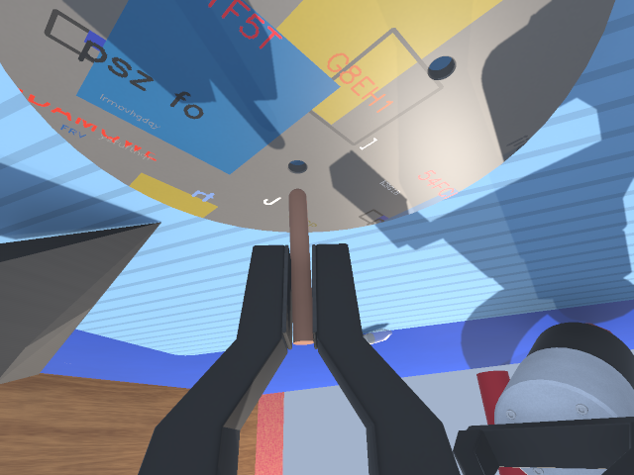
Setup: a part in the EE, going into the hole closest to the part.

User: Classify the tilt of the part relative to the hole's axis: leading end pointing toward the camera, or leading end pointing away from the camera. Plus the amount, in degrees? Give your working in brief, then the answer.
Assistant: If it were straight, the part would be seen about 54° from end-on
It's seen about 57° from end-on
Its tail end leans 57 - 54 = 3° away from the camera, so its leading end points toward the camera
Final answer: toward, 3°
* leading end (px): (297,190)
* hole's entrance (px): (297,167)
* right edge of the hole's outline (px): (306,167)
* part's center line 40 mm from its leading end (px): (303,332)
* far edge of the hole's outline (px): (297,173)
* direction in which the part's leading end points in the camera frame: [-0.06, -0.90, 0.44]
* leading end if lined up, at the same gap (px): (297,189)
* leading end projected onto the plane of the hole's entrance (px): (297,167)
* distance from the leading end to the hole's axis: 0.1 mm
